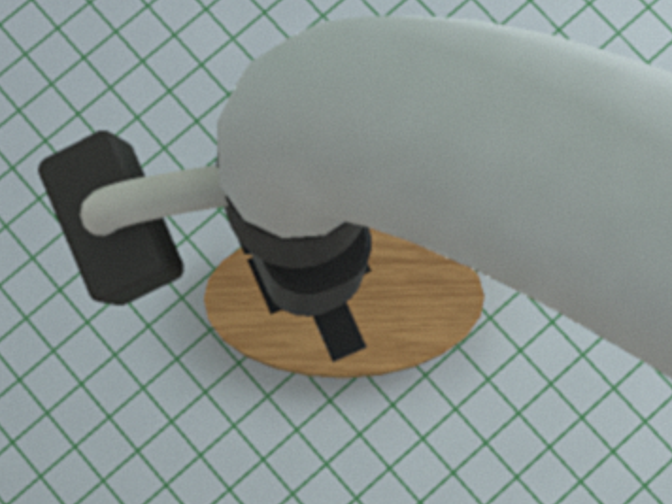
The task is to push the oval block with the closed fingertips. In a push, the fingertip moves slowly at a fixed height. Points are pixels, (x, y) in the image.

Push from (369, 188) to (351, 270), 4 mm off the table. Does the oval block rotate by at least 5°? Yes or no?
No

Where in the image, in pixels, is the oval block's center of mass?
(343, 300)
